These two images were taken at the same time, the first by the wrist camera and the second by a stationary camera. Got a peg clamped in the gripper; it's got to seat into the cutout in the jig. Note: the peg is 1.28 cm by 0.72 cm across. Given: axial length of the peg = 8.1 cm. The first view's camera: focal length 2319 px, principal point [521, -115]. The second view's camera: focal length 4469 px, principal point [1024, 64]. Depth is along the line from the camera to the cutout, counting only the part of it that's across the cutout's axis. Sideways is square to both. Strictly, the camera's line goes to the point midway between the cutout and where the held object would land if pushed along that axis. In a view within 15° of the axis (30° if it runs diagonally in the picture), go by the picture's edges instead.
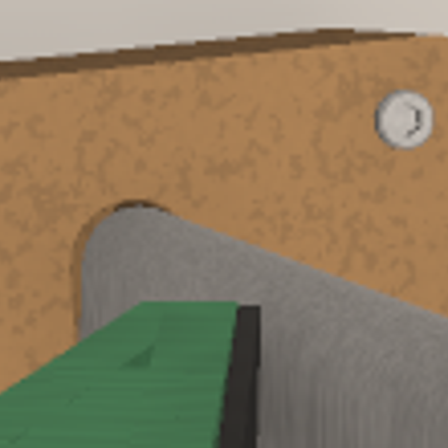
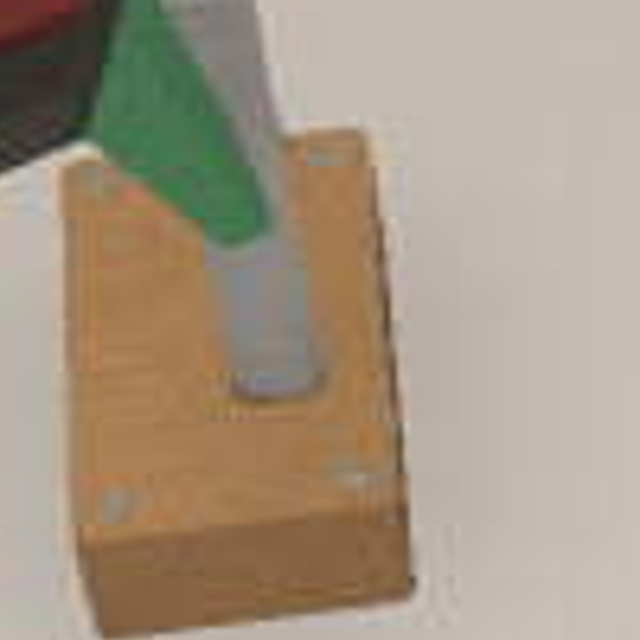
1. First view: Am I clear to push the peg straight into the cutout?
Not yet. Roll the peg 6° counterclockwise, as seen from its tail end. Then push it straight in.

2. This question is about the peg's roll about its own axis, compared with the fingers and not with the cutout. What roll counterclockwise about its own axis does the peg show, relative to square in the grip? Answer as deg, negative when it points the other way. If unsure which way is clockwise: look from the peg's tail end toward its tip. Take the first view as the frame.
0

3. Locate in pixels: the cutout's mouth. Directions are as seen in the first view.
[136, 304]

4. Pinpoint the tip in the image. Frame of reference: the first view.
[136, 305]

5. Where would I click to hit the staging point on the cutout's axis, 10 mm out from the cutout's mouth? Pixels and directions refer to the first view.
[174, 326]

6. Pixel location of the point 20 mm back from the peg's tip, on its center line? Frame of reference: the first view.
[219, 350]

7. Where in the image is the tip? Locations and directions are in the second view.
[277, 375]

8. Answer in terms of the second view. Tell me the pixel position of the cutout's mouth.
[277, 377]

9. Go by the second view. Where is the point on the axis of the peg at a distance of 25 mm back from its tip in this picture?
[255, 262]

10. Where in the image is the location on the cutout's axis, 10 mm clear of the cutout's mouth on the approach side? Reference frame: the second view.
[268, 332]

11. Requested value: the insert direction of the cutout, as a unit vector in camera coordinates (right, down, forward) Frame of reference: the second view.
[0.00, 0.68, 0.74]

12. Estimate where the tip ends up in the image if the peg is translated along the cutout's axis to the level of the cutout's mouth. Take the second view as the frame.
[278, 377]

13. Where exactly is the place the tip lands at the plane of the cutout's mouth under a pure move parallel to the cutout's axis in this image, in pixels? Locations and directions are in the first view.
[134, 304]
